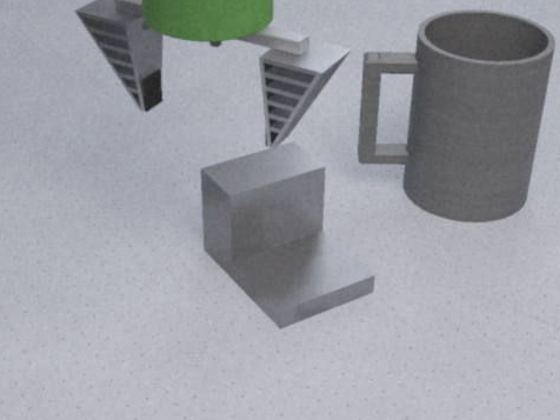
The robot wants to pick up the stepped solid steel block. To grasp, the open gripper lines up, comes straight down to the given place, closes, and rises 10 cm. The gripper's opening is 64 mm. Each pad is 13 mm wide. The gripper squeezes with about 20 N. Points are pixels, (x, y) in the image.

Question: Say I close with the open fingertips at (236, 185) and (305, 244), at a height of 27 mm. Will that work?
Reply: Yes
